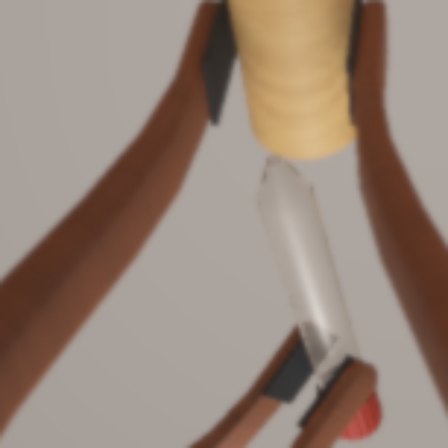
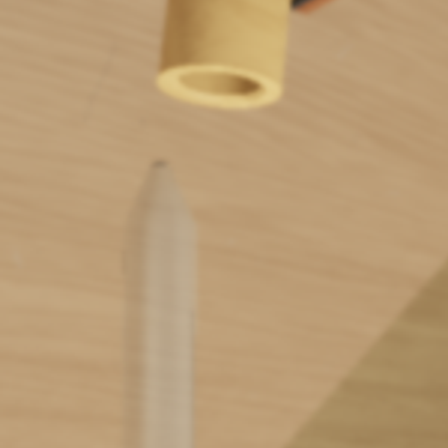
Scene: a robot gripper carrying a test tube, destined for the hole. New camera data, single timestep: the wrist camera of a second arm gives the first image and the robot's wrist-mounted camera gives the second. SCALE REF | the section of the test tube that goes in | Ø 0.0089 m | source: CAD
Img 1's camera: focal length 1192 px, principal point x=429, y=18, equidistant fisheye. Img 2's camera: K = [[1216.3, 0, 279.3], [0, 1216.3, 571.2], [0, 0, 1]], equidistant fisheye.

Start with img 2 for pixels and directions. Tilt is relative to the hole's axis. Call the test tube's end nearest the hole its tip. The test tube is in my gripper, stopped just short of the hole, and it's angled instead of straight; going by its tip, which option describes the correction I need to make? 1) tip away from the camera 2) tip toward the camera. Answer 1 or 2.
1

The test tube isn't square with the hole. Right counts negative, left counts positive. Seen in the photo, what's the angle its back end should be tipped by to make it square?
5°

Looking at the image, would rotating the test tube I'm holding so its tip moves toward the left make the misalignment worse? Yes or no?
Yes

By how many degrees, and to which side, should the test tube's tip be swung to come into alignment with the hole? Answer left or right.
5 degrees, right

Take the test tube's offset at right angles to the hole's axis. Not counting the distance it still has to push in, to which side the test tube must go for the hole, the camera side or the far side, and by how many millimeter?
To the far side, 2.0 mm.

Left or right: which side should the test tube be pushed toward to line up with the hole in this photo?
right

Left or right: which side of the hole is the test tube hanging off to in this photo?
left

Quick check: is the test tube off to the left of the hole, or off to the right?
It's off to the left.
